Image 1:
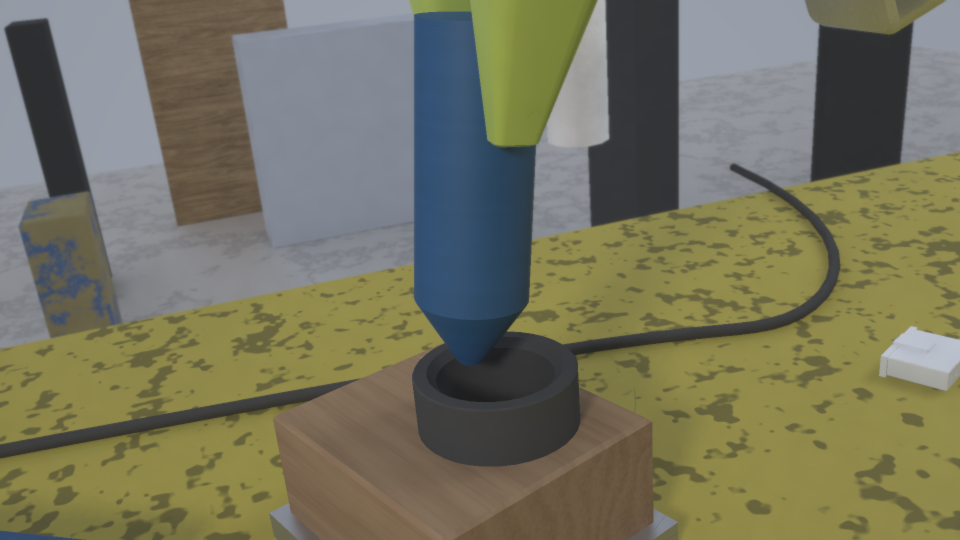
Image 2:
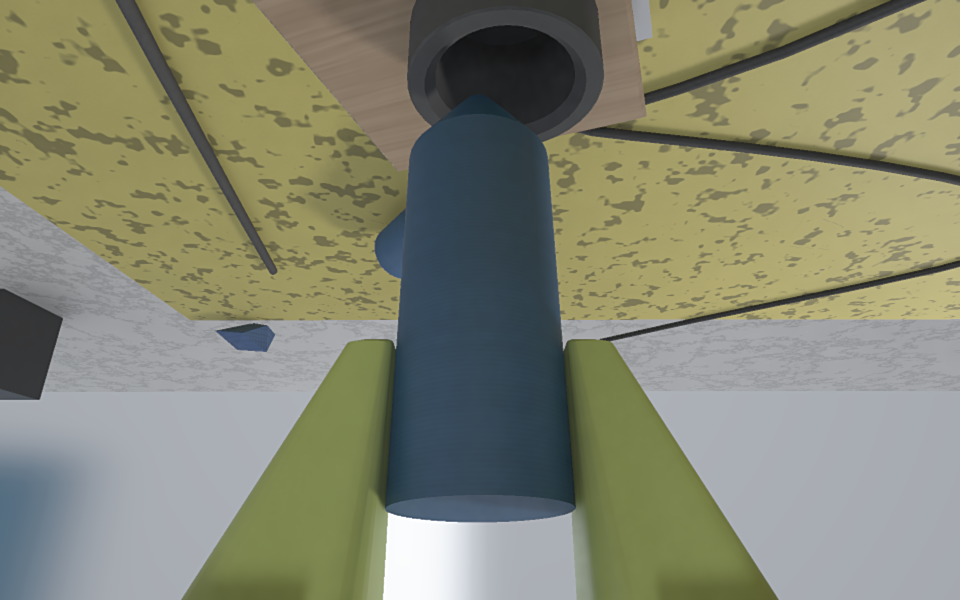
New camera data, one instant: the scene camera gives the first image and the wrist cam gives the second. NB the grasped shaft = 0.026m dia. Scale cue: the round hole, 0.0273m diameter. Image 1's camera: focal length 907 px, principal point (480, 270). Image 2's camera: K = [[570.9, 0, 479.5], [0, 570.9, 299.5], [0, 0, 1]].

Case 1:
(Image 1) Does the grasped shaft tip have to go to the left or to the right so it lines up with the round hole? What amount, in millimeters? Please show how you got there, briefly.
Tip at (470, 359), round hole at (494, 367)
Gap along the axis ≈ 0.5 mm
Pushed straight in, it lands at (470, 361)
Its miss has a component of 23.5 px to the left
Scale that way ≈ 4.35 px/mm
Offset = 23.5 / 4.35 = 5.4 mm
So: 5.4 mm right
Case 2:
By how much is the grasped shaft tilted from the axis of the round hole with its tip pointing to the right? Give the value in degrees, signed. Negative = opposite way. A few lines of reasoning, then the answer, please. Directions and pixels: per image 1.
Tip at (470, 359)
50 mm back along its center line: (475, 147)
If it were straight, that would be at (450, 149)
The difference has a component of 25.0 px to the right
At about 4.71 px/mm, that's 25.0 / 4.71 = 5.3 mm
Its back end leans asin(5.3 / 50) = 6° that way, so its tip points to the left
So: -6
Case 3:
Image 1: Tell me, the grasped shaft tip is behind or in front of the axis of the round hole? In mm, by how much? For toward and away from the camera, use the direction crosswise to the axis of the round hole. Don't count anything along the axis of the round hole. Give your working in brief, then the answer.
Image 1: tip at (470, 359), round hole at (494, 367)
Image 2: tip at (478, 106), round hole at (505, 89)
Let g be the gap along the axis, d the offset away from image 1's camera, and s the offset to the right in image 1
s ≈ -5.4 mm
In image 1 it looks 2.1 mm out along the axis: 0.88 g + 0.47 d + 0.01 s = 2.1
In image 2 it looks -5.4 mm across the axis (right is positive): -0.93 d + 0.35 s = -5.4
Solving: g = 0.4 mm, d = 3.8 mm
So: 3.8 mm behind
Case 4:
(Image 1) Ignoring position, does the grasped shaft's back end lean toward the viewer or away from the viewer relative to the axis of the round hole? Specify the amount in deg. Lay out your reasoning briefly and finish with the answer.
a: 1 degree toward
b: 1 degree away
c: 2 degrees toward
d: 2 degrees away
If it were straight, the grasped shaft would be seen about 63° from end-on
It's seen about 64° from end-on
Its back end leans 64 - 63 = 1° away from the viewer, so its tip points toward the viewer
So: b
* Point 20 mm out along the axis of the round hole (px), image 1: (487, 286)
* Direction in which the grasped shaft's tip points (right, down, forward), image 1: [-0.02, 0.94, 0.34]
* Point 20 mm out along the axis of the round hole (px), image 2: (506, 177)
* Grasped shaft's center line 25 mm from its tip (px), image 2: (478, 206)
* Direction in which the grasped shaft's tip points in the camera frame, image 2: [0.00, -0.88, 0.47]
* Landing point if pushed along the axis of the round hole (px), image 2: (478, 104)
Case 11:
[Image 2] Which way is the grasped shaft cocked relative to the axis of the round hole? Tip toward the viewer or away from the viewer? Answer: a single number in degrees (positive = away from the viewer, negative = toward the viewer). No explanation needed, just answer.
6
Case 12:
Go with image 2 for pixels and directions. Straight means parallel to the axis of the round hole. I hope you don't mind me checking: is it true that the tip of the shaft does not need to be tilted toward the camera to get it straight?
No
